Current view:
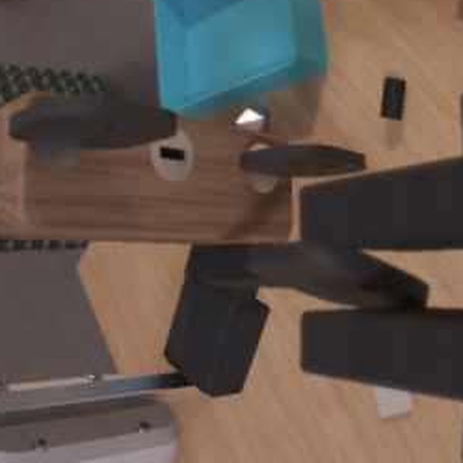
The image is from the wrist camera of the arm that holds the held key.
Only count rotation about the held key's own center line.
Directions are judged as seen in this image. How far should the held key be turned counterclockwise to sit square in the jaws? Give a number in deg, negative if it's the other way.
17
